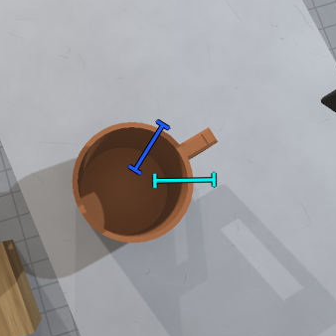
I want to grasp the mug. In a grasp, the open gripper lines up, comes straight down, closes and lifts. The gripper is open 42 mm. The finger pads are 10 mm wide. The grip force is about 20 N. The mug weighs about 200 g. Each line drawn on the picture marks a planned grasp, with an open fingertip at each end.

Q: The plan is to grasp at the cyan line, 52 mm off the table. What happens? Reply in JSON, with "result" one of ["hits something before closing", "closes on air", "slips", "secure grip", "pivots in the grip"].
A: {"result": "secure grip"}
